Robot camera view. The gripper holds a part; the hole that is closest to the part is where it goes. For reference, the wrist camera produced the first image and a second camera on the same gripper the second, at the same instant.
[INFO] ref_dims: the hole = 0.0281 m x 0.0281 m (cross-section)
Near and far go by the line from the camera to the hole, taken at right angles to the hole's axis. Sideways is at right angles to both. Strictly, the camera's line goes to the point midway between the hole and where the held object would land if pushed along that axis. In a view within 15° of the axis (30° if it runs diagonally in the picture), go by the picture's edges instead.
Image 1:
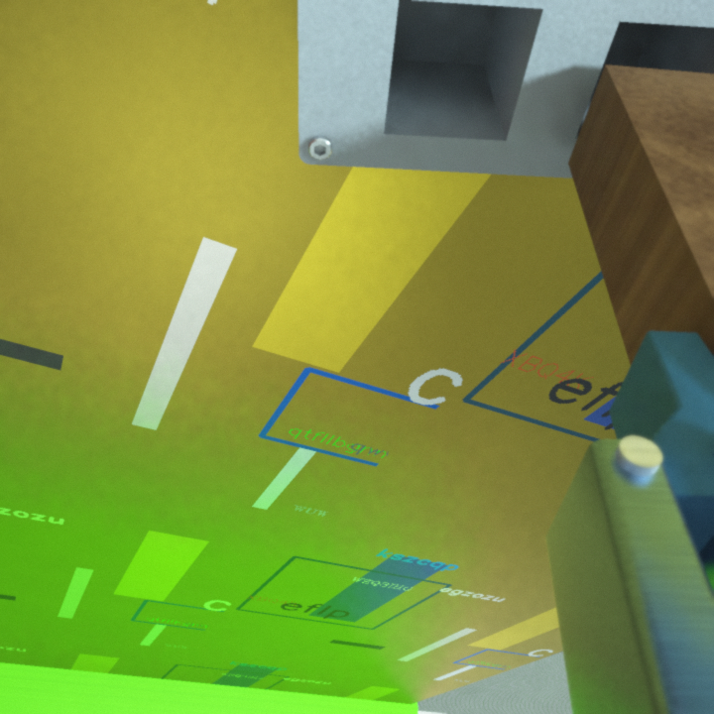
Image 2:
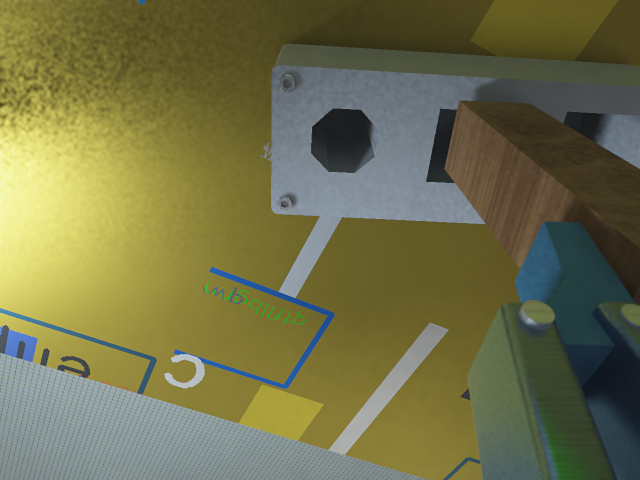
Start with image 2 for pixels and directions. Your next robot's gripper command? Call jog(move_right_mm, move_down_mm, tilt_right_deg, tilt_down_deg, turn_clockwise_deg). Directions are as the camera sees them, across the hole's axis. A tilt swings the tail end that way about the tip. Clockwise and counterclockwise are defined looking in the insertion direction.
jog(-3.2, 5.9, -3, 0, 0)
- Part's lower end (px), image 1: x=637, y=121
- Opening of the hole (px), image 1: x=653, y=88
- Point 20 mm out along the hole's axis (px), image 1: x=683, y=133
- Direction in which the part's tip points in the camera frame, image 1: [0.06, -0.77, 0.64]
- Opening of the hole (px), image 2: x=470, y=148
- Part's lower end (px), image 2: x=485, y=137
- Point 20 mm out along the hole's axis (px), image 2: x=487, y=169
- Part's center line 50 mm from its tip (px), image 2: x=555, y=200
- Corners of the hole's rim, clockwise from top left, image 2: x=440, y=108, x=518, y=113, x=497, y=185, x=426, y=181
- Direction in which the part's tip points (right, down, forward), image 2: [-0.06, -0.52, 0.85]
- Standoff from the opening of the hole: 4.5 mm
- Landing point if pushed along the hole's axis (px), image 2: x=481, y=133
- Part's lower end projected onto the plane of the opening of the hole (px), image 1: x=631, y=111
